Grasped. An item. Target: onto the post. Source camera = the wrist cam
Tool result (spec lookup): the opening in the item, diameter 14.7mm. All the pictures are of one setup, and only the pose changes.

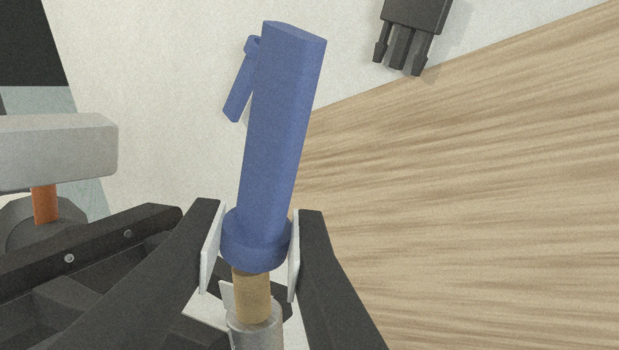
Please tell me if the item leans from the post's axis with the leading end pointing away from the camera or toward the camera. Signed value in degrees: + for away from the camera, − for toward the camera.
+12

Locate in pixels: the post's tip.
[250, 265]

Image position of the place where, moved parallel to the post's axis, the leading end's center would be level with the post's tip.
[255, 265]

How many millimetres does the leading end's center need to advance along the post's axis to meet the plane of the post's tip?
7.0 mm

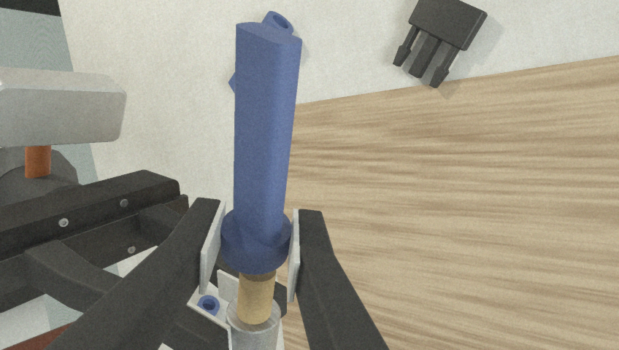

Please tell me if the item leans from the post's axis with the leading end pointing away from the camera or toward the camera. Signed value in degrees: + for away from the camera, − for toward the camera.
+9

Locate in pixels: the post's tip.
[258, 269]

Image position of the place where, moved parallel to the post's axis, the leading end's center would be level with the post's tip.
[253, 268]

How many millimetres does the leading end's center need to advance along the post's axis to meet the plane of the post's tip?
9.0 mm

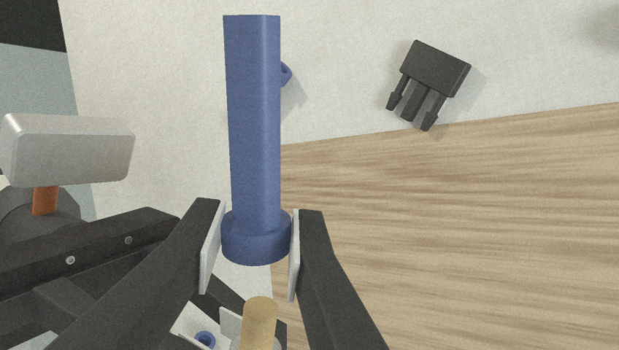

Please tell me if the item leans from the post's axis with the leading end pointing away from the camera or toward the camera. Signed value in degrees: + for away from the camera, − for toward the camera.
-1

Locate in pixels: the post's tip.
[261, 307]

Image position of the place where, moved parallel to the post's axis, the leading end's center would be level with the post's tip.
[249, 313]

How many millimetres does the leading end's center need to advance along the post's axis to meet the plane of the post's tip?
29.3 mm

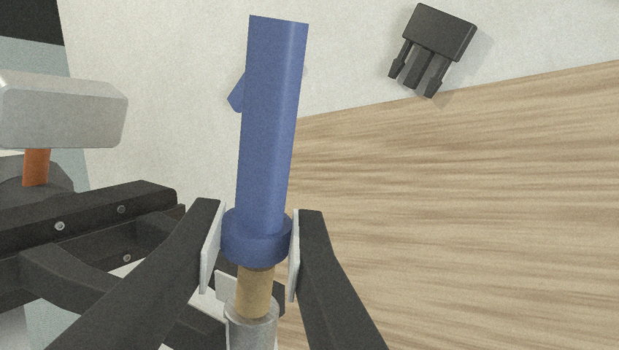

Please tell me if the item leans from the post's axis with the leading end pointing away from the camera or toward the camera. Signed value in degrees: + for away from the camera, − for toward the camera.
+1

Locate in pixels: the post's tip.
[257, 260]

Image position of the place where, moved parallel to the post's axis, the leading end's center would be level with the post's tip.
[253, 264]

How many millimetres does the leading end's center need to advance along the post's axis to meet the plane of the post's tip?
7.2 mm

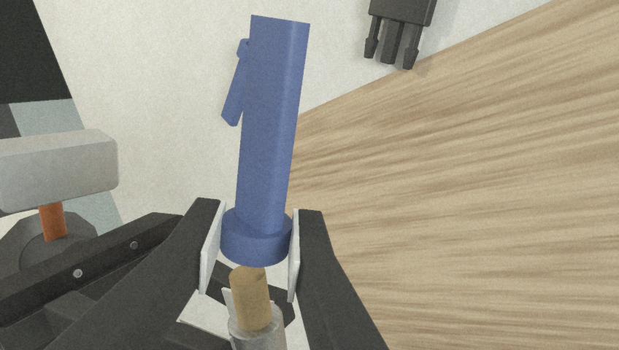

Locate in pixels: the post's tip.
[247, 273]

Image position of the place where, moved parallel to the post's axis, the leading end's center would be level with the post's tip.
[259, 275]

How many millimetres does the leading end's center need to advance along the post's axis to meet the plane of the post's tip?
11.9 mm

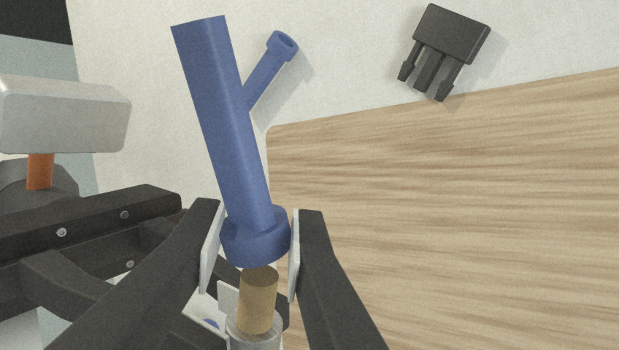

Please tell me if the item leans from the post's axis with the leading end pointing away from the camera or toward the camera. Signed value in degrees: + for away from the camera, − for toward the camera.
+1

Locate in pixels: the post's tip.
[259, 274]

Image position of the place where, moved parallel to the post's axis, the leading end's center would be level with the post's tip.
[257, 267]

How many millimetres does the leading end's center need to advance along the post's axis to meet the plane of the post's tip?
8.7 mm
